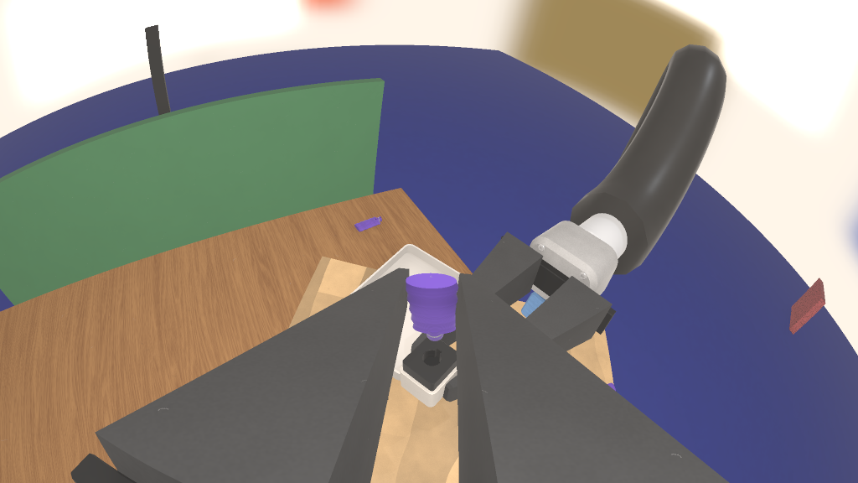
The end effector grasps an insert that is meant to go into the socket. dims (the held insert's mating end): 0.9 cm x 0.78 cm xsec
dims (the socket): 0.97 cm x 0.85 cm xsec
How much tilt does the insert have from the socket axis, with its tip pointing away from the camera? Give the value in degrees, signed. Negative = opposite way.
10.9
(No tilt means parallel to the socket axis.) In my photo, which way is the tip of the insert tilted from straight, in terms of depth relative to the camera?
Away from the camera
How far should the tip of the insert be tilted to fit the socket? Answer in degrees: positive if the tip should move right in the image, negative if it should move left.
-3.7°
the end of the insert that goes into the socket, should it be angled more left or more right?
left
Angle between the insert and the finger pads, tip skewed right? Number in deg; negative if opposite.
4.7
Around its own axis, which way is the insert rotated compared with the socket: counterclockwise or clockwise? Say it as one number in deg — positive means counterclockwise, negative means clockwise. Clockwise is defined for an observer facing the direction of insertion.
36.8
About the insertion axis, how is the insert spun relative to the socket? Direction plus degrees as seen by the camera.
CCW 36.8°
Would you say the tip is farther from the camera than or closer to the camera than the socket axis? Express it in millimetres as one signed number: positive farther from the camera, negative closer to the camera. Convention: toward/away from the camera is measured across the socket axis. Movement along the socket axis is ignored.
6.0
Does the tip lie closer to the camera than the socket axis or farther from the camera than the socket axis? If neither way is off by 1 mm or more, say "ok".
Farther
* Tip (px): (435, 333)
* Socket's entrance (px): (431, 357)
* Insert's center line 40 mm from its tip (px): (431, 286)
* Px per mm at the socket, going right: 2.2
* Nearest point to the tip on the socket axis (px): (432, 344)
